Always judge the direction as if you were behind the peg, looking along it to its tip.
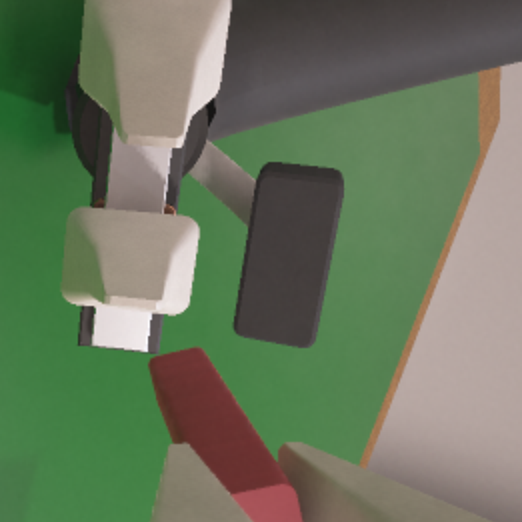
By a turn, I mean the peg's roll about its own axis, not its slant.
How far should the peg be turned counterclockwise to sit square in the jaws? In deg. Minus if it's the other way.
-16

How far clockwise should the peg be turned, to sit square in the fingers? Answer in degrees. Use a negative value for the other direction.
16
